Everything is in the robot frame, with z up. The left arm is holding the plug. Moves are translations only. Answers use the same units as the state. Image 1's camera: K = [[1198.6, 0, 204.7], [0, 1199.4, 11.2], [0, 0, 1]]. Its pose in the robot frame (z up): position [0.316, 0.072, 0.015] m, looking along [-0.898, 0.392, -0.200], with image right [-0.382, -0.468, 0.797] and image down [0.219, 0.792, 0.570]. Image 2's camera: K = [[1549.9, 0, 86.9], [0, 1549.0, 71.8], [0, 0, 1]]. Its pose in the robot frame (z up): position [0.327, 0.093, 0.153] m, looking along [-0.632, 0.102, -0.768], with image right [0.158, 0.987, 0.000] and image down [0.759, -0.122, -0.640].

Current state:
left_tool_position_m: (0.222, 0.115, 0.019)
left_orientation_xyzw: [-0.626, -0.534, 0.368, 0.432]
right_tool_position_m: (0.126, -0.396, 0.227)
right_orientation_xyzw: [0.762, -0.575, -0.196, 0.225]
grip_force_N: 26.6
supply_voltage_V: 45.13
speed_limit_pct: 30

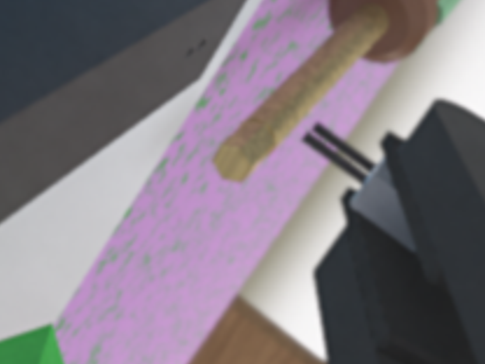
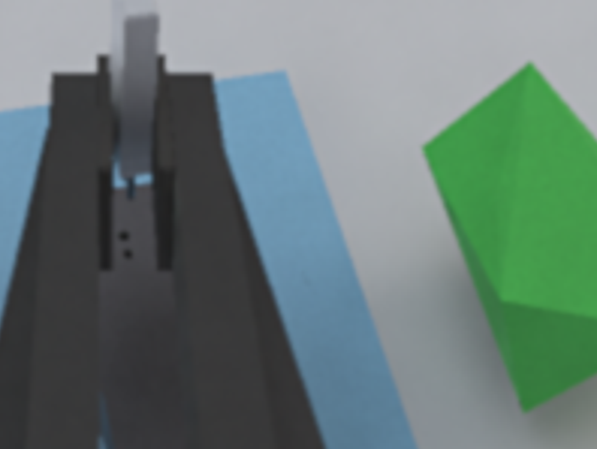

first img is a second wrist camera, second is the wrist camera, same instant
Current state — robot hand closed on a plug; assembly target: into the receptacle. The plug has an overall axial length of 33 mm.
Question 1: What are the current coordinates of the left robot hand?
(0.222, 0.115, 0.019)
